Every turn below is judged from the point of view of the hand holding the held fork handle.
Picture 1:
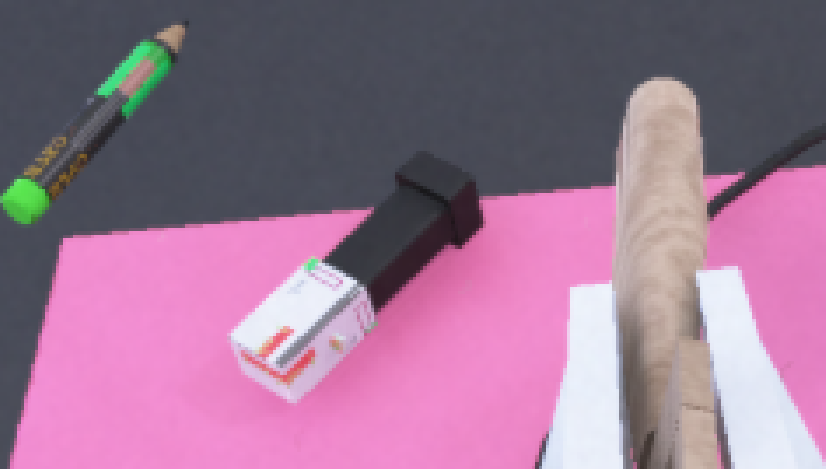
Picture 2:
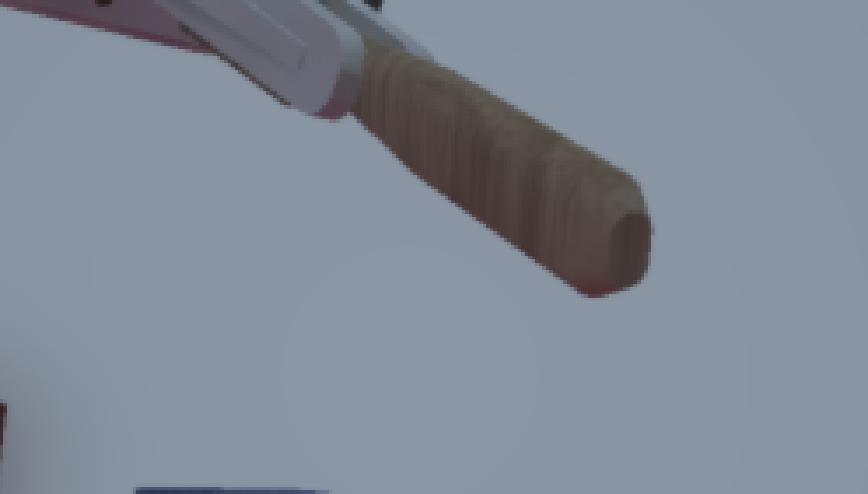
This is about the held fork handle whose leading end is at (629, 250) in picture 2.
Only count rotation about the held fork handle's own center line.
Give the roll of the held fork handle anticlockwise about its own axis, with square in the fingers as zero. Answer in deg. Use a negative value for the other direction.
-19
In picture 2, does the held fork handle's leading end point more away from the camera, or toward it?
Toward
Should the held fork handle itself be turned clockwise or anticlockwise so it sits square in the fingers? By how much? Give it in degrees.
19 degrees anticlockwise
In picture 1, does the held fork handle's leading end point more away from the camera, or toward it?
Away
